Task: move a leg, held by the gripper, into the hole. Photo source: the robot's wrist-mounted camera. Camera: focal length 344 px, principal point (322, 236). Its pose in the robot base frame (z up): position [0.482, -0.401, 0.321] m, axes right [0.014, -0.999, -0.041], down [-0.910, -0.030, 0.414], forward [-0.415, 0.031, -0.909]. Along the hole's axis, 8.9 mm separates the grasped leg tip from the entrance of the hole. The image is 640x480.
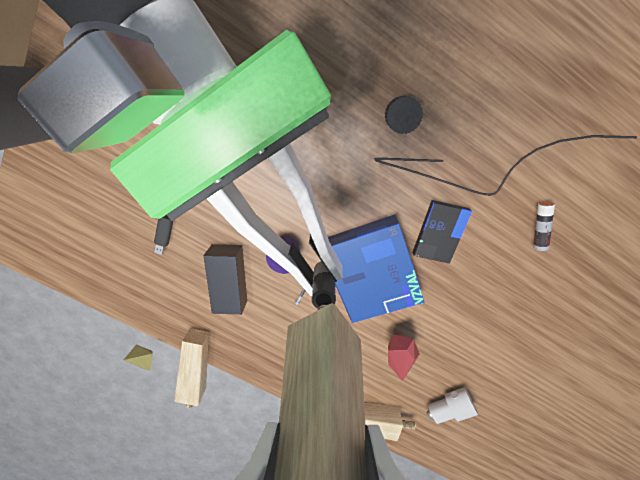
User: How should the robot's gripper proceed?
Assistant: Shift the leg 0.9 mm to the left and 1.9 mm nearer to the camera. Then slide it straight in.
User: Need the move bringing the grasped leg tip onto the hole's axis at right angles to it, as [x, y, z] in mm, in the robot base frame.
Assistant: [1.9, 0.9, 0.0]
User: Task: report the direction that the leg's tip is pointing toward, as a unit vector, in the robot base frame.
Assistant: [-0.02, 0.02, -1.00]
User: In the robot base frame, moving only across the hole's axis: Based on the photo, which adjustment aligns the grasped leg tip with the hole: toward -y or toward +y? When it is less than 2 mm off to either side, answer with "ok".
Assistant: ok
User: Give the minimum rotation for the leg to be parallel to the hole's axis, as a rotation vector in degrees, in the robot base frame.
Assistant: [0, 0, 0]
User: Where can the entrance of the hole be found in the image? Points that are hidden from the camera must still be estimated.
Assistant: (323, 300)
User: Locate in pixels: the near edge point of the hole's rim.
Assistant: (323, 293)
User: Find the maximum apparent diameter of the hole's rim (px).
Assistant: 16 px
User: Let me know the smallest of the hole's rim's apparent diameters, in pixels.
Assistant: 14 px
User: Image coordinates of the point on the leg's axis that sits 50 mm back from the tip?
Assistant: (323, 369)
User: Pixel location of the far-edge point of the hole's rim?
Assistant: (323, 307)
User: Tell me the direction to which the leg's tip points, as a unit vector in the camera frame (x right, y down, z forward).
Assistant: [0.02, -0.40, 0.92]
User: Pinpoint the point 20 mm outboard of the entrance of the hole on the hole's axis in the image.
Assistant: (323, 319)
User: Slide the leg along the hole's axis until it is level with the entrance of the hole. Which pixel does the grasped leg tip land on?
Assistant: (325, 302)
